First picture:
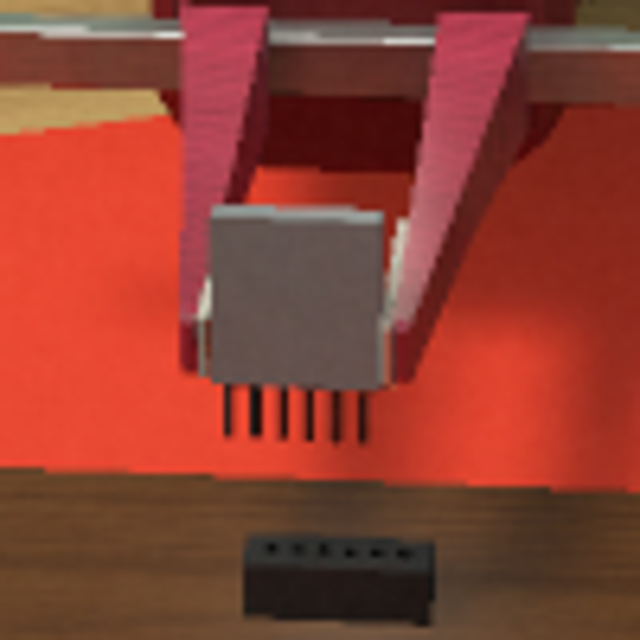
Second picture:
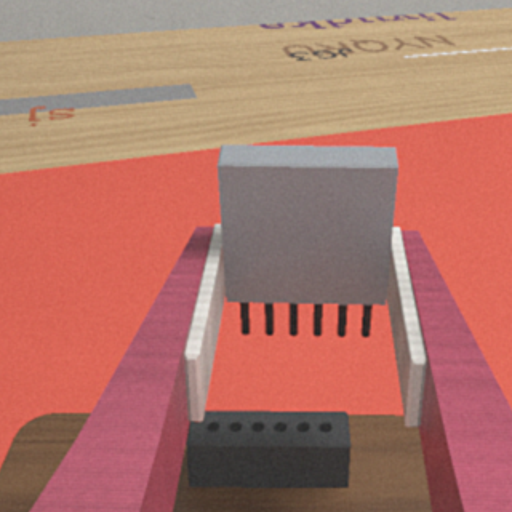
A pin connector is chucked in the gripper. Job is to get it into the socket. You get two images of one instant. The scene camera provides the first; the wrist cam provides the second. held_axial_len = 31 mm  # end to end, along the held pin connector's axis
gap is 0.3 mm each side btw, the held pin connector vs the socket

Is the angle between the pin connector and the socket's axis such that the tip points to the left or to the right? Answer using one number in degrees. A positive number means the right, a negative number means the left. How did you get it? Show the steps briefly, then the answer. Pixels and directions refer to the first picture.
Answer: Tip at (295, 439)
30 mm back along its center line: (297, 223)
If it were straight, that would be at (291, 239)
The difference has a component of 5.2 px to the right
At about 7.87 px/mm, that's 5.2 / 7.87 = 0.7 mm
Its top leans asin(0.7 / 30) = 1° that way, so its tip points to the left
Answer: -1
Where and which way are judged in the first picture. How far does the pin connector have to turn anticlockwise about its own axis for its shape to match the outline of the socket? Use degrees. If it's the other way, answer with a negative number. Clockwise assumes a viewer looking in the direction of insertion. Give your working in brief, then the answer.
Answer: Across its tip, its midline runs from (225, 435) to (366, 443)
Matched to the socket, that would run from (225, 436) to (366, 442)
So it's rolled about 2° clockwise
Answer: 2
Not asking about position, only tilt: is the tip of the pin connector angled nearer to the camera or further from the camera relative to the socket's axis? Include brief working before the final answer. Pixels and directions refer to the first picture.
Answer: If it were straight, the pin connector would be seen about 58° from end-on
It's seen about 67° from end-on
Its top leans 67 - 58 = 9° further from the camera, so its tip points nearer to the camera
Answer: Nearer
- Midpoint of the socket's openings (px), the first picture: (338, 550)
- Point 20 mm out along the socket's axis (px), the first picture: (337, 423)
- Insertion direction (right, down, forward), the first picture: [0.06, 0.87, 0.49]
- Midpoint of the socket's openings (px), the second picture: (268, 426)
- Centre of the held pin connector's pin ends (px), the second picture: (305, 333)
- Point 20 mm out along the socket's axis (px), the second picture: (268, 320)
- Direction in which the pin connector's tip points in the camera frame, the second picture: [0.00, 0.83, 0.56]
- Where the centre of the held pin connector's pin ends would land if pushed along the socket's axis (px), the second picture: (304, 425)
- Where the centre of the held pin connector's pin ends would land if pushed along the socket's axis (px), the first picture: (297, 550)
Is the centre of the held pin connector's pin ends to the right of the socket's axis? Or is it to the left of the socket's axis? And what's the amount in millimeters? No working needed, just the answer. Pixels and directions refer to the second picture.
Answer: Right, 5.4 mm
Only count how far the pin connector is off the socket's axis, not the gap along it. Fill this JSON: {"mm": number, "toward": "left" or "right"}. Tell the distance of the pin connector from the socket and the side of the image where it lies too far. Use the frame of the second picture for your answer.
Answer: {"mm": 5.4, "toward": "right"}
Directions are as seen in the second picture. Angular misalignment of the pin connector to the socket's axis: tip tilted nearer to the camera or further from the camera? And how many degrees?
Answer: Further, 10 degrees
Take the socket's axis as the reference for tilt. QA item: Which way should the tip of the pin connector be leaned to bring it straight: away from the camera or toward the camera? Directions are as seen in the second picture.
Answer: The tip should be leaned 10° toward the camera.
